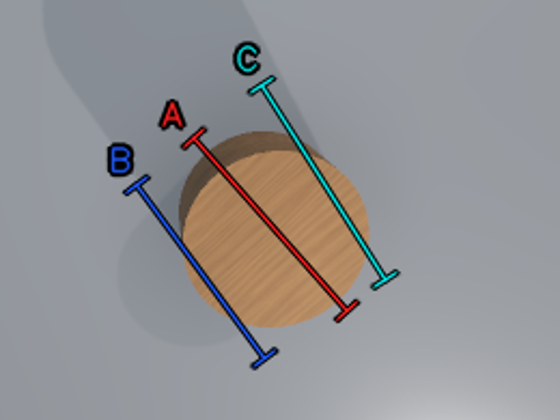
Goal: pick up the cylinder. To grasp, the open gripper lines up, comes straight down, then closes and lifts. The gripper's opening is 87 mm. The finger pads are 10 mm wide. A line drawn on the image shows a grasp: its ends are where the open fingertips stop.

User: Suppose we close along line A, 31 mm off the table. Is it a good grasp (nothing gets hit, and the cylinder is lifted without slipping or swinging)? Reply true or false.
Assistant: true
